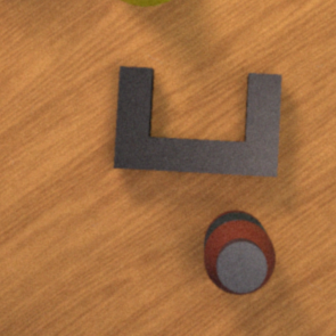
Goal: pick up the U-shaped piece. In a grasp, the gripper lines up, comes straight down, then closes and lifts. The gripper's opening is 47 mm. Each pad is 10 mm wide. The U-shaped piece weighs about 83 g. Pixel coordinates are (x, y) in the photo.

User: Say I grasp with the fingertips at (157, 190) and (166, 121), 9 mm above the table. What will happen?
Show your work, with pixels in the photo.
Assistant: Way in: clear.
The fingers overlap it by 12 mm from their tips.
Width at the pads: 22 mm
Once gripped, the pads press on it about 5° from head-on.
Weight: about 83 g
Center of mass: (197, 132), 28 mm horizontally from the middle of where it's gripped
The pads can hold that.
Answer: It's held firmly, and lifts cleanly.
